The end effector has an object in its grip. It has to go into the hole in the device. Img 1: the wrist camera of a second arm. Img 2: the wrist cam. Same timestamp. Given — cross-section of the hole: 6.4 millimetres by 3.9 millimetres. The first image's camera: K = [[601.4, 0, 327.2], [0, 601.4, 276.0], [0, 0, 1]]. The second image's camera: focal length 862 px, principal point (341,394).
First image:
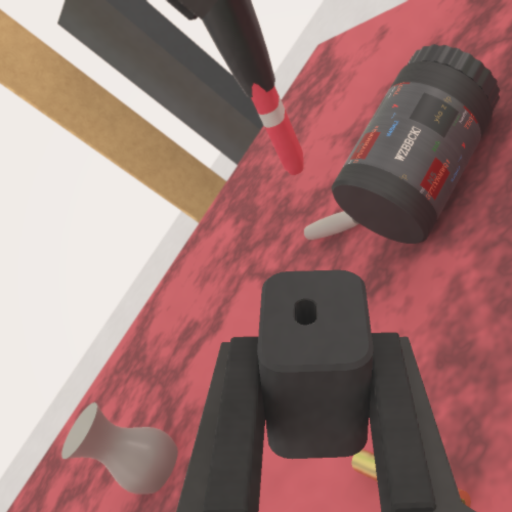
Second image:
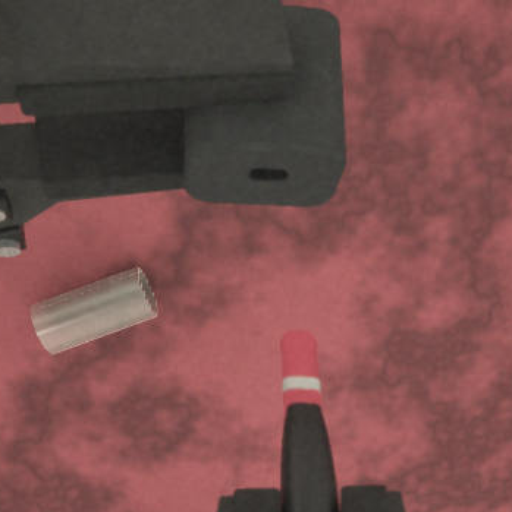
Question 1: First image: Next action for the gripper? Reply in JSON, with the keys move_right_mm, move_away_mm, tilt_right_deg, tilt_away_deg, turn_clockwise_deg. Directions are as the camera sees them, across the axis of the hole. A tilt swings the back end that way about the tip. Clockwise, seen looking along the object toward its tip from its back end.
{"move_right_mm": 0.4, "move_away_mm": -3.9, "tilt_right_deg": 19, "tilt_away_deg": 1, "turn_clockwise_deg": -2}
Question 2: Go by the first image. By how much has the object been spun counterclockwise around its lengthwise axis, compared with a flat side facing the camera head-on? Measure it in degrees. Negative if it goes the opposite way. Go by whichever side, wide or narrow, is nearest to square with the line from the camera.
-14
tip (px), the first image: (296,167)
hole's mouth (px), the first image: (305,311)
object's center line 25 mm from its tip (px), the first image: (226,9)
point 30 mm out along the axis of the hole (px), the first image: (299,163)
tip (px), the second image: (297,334)
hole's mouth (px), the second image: (268,175)
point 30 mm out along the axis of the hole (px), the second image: (272,352)
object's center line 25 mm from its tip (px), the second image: (307,478)
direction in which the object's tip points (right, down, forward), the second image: [-0.08, -0.84, 0.54]
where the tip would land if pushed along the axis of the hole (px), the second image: (292,174)
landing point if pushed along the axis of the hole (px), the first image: (302,297)
